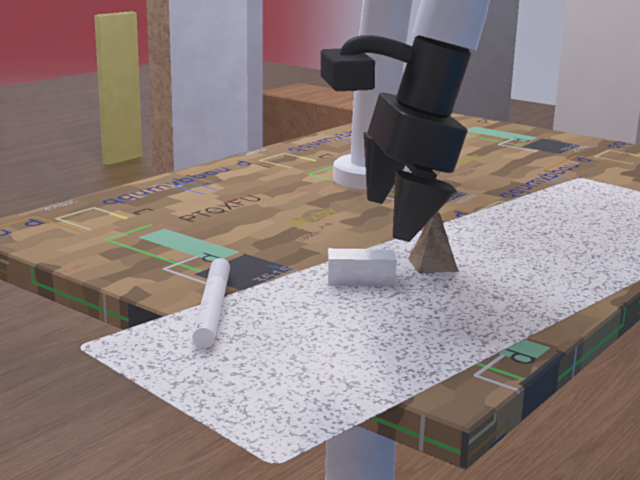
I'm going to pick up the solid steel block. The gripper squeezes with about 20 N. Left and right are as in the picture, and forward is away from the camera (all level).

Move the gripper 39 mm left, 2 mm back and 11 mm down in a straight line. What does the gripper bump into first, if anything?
Nothing
